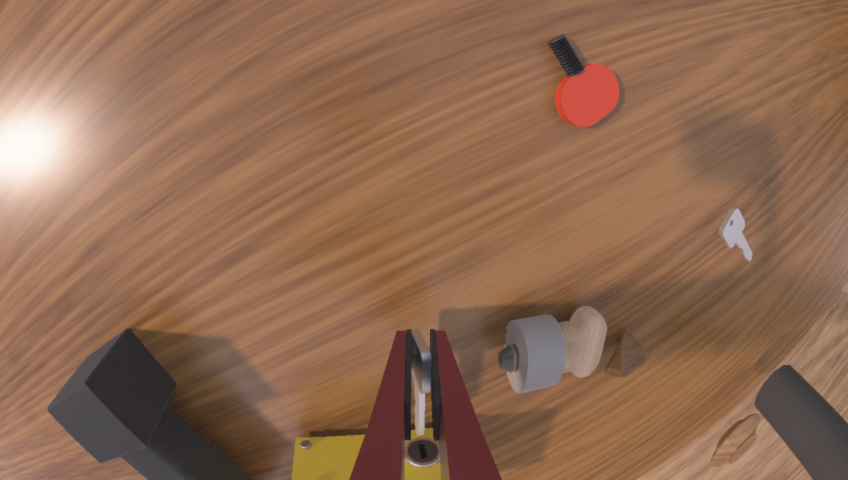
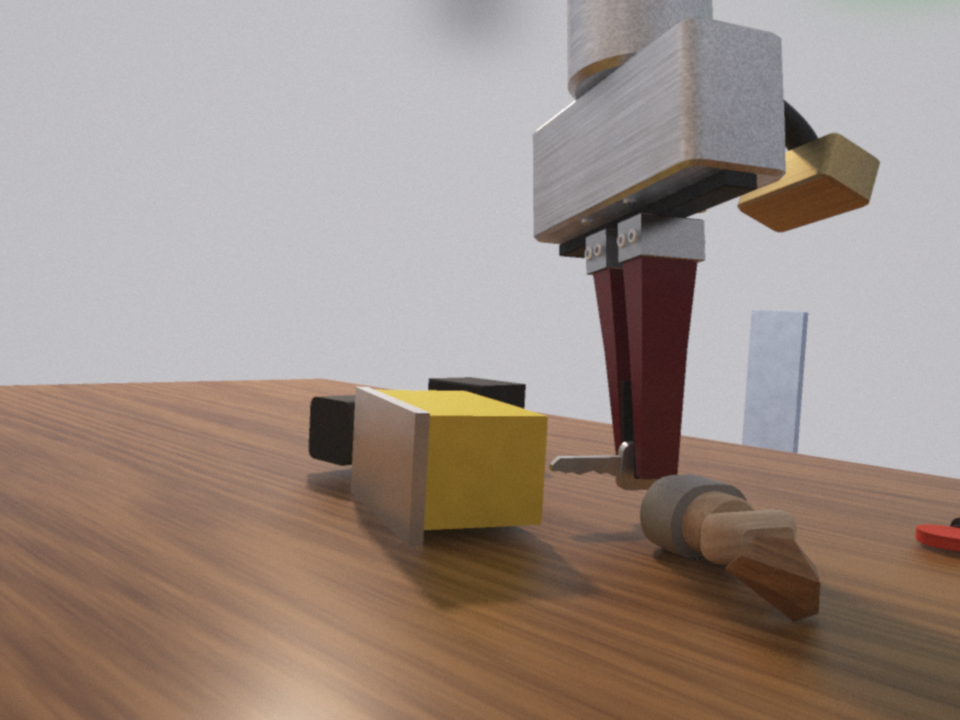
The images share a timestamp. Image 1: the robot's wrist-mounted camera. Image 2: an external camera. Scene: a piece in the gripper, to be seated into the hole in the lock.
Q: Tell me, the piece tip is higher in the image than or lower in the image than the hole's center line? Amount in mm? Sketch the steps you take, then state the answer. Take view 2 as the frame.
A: Leading end at (550, 467), hole at (521, 469)
Gap along the axis ≈ 13.5 mm
Pushed straight in, it lands at (519, 467)
Its miss has a component of 1.2 px toward the top of the picture
Scale that way ≈ 2.63 px/mm
Offset = 1.2 / 2.63 = 0.5 mm
Answer: 0.5 mm higher
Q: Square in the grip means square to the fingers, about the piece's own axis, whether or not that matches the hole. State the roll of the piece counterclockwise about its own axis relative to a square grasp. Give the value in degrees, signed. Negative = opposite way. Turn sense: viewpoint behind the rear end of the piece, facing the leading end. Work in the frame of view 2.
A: 15
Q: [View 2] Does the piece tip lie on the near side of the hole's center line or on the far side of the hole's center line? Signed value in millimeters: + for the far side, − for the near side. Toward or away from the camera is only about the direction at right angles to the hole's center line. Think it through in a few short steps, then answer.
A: View 2: leading end at (550, 467), hole at (521, 469)
View 1: leading end at (418, 432), hole at (423, 451)
Let g be the gap along the axis, d the offset away from view 2's camera, and s the offset downward in view 2
s ≈ -0.4 mm
In view 2 it looks 11.4 mm out along the axis: 0.91 g - 0.42 d = 11.4
In view 1 it looks -2.1 mm across the axis (right is positive): -1.0 d + 0.01 s = -2.1
Solving: g = 13.5 mm, d = 2.1 mm
Answer: 2.1
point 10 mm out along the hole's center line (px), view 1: (423, 437)
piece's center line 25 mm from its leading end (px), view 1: (419, 392)
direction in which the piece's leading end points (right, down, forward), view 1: [0.00, 0.93, 0.37]
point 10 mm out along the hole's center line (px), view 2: (545, 468)
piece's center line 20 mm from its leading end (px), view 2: (595, 466)
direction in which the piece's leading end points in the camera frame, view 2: [-0.93, -0.03, -0.37]
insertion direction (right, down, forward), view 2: [-0.93, -0.03, -0.37]
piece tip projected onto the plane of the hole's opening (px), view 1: (418, 451)
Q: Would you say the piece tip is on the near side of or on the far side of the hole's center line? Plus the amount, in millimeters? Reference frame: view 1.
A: 0.4 mm to the near side
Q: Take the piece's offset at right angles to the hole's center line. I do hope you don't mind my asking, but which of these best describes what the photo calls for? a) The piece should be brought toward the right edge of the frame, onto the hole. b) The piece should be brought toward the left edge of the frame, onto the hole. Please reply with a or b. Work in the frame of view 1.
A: a
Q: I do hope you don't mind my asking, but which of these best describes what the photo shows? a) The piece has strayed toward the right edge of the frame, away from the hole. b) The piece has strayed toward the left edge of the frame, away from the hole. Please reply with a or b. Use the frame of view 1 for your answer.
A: b
